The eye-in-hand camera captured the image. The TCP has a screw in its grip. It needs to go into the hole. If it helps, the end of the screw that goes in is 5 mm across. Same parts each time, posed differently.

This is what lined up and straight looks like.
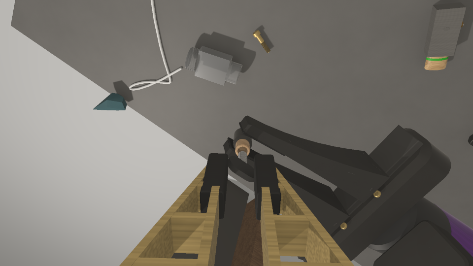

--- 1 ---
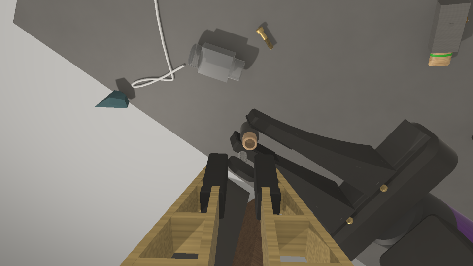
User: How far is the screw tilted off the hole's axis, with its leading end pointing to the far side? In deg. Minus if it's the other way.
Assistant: 0
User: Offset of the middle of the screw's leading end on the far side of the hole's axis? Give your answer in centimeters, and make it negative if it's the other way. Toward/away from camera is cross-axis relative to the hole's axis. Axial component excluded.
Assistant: 0.4
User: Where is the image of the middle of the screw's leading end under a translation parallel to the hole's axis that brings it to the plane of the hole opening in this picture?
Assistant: [242, 150]
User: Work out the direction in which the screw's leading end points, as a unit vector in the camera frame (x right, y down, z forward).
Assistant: [0.02, -0.38, 0.93]

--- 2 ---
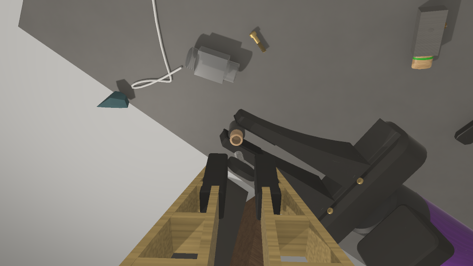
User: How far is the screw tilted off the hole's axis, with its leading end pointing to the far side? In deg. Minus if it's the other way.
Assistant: 0
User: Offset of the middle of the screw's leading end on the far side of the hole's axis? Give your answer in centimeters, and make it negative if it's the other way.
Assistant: -0.3
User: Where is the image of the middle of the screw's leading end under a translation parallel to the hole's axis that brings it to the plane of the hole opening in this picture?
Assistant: [238, 136]
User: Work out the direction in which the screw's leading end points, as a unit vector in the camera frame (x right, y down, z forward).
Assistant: [-0.12, -0.38, 0.92]

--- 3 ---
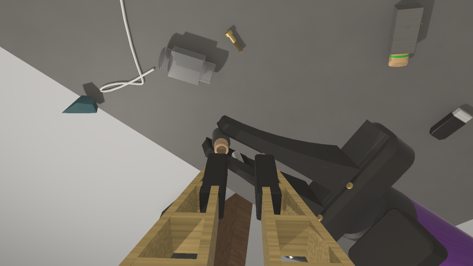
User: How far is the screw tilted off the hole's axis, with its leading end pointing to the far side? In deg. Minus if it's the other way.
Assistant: -1
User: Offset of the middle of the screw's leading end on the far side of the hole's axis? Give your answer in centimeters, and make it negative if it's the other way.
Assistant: -0.1
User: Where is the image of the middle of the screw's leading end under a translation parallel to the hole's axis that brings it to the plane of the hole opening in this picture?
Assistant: [234, 147]
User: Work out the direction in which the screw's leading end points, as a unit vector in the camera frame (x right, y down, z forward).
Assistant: [-0.19, -0.38, 0.90]

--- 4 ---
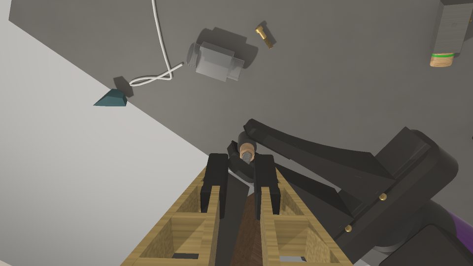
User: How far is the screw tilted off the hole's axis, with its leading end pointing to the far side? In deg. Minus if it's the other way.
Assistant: 4
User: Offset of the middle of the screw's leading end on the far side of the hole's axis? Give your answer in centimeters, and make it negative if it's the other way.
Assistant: 0.0
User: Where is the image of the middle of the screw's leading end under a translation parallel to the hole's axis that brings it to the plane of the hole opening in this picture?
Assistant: [247, 155]
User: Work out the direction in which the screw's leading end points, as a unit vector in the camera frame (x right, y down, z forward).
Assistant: [0.18, -0.34, 0.92]

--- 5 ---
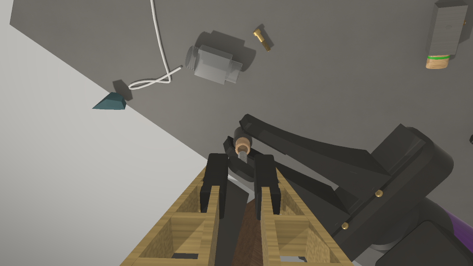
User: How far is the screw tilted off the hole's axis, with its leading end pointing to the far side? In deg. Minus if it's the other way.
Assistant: 0
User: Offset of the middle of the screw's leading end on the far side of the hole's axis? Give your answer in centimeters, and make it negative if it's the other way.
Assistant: 0.2
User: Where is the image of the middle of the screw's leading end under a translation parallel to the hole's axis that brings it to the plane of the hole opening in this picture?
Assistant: [242, 152]
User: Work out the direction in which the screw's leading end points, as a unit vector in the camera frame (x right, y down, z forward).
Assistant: [0.02, -0.38, 0.93]

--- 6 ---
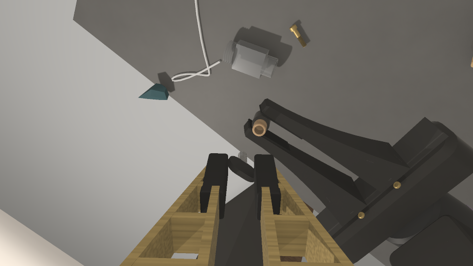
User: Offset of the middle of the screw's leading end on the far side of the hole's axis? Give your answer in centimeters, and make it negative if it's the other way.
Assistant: 0.8
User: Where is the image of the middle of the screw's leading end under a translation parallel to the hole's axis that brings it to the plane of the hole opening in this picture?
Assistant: [247, 139]
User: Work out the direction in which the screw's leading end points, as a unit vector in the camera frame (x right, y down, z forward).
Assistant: [0.02, -0.38, 0.93]
